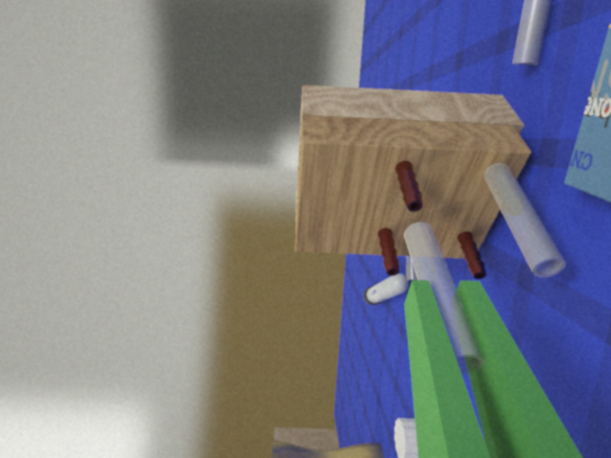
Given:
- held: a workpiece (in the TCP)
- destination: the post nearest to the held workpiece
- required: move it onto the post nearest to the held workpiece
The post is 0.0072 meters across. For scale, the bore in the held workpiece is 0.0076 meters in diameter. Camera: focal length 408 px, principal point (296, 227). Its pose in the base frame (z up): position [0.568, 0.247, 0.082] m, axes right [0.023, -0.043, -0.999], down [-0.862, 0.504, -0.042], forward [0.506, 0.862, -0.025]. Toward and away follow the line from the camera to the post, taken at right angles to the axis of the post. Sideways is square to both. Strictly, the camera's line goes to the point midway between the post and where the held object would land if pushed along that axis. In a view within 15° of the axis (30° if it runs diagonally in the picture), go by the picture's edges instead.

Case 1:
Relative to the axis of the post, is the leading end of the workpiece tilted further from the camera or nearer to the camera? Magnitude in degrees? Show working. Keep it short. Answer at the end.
If it were straight, the workpiece would be seen about 48° from end-on
It's seen about 45° from end-on
Its rear end leans 48 - 45 = 3° nearer to the camera, so its leading end points further from the camera
Answer: further, 3 degrees
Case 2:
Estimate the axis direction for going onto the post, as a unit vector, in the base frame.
[0.97, 0.25, 0.00]
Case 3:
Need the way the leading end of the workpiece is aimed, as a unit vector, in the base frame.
[0.95, 0.32, 0.02]
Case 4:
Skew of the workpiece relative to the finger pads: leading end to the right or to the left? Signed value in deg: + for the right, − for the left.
-1
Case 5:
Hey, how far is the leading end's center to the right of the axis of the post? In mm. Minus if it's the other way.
-1.4
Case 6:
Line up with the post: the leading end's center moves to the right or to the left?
right
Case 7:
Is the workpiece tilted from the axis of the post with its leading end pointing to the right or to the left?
left
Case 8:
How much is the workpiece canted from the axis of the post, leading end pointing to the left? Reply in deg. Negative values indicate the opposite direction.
2
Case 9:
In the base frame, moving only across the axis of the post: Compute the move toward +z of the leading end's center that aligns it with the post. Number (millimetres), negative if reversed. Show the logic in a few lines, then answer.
Move to the right ≈ 1.4 mm, along [0.11, -0.41, -0.90]
Move further from the camera ≈ -0.7 mm, along [-0.23, 0.87, -0.43]
z: 1.4 × -0.9 + -0.7 × -0.43 = -1.0 mm
Answer: -1.0
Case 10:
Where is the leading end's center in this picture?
(418, 232)
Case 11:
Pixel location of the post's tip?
(415, 206)
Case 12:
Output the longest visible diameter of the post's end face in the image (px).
16 px
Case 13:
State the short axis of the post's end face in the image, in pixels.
11 px
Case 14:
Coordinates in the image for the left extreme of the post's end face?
(407, 208)
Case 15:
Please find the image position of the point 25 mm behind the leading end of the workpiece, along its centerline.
(437, 286)
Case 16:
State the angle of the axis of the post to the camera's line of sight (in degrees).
44 degrees
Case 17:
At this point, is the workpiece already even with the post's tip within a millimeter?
no
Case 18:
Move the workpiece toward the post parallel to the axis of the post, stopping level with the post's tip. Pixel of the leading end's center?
(411, 209)
